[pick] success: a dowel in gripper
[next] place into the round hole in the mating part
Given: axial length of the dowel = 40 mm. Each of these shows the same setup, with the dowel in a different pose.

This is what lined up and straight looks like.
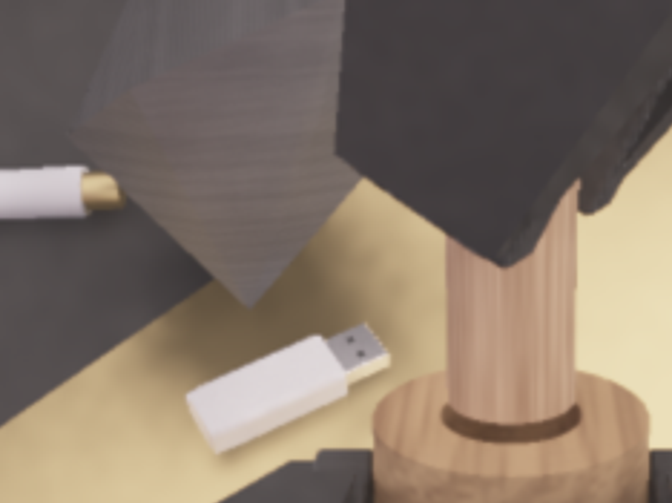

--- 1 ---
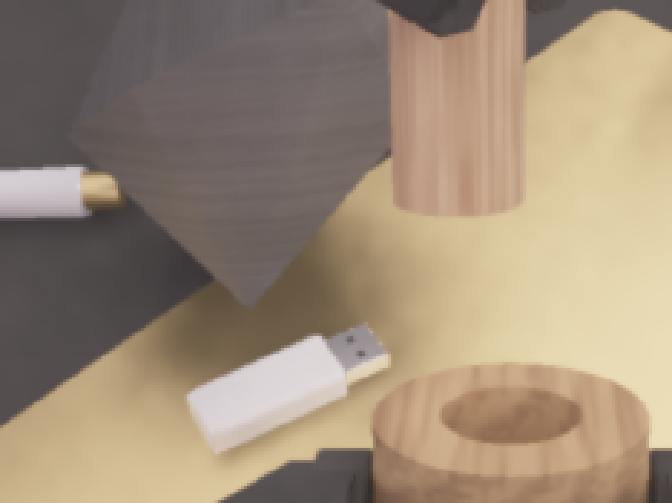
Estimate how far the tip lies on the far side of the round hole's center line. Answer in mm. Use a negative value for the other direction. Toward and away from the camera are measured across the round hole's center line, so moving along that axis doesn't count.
2.6
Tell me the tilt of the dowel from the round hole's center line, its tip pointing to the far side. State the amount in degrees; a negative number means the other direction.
0.0
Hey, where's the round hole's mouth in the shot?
x=511, y=414
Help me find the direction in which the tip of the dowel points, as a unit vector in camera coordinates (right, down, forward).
[0.00, 0.96, 0.29]

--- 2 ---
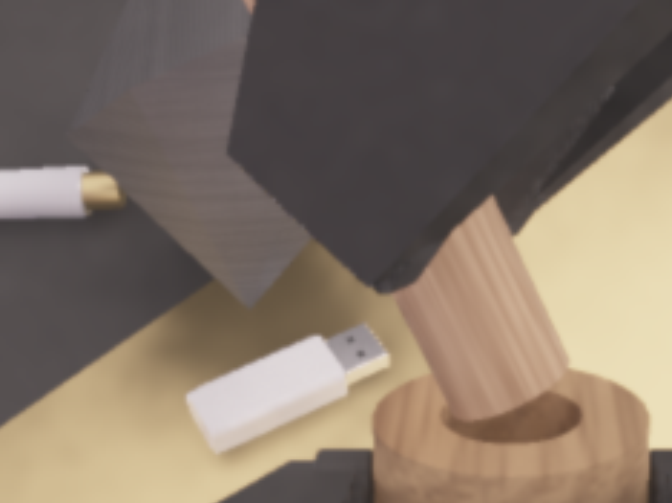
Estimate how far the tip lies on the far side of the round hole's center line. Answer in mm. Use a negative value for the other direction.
-1.5
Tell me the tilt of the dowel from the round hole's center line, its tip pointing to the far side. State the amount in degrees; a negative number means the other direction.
-1.4
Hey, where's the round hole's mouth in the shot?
x=511, y=414
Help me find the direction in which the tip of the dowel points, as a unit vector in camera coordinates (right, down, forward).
[0.42, 0.88, 0.24]

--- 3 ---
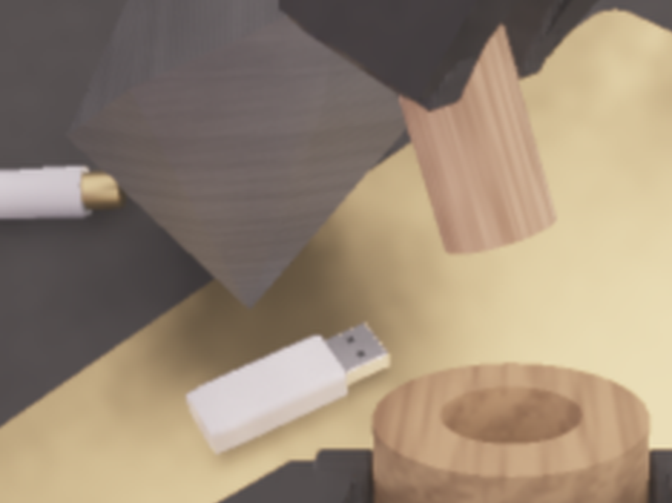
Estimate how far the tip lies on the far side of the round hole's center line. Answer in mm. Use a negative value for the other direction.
14.2
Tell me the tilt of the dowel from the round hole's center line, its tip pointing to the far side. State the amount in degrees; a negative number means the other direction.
-3.8
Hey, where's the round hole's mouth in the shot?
x=511, y=414
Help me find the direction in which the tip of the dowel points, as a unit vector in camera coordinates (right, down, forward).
[0.27, 0.94, 0.21]

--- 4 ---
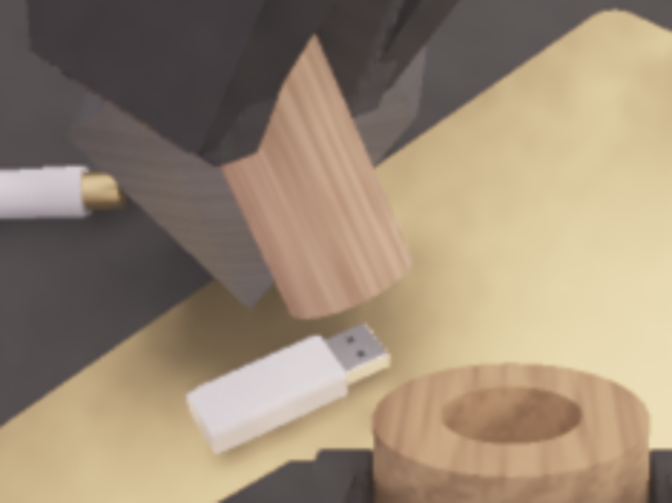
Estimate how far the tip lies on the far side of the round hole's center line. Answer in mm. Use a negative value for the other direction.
-0.8
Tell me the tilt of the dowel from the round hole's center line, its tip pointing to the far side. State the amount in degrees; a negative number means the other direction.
2.1
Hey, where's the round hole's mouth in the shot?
x=511, y=414
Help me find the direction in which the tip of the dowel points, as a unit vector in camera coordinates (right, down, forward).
[0.36, 0.88, 0.32]

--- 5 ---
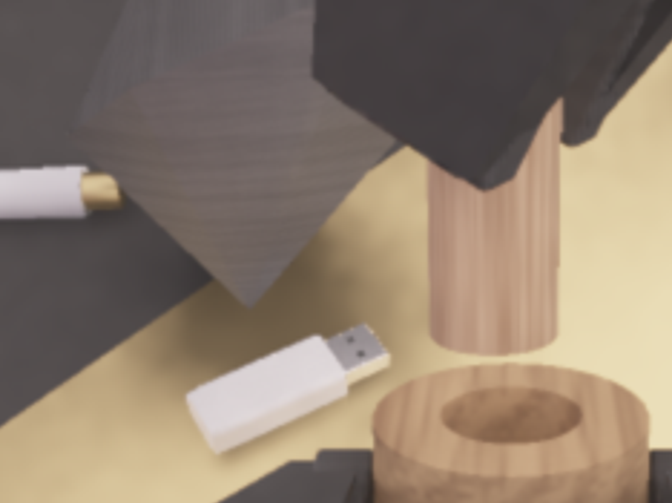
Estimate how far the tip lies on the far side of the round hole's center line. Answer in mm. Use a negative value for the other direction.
0.3
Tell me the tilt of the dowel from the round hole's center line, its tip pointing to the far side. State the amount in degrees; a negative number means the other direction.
0.0
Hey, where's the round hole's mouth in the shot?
x=511, y=414
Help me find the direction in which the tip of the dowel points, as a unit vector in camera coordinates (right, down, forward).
[0.00, 0.96, 0.29]
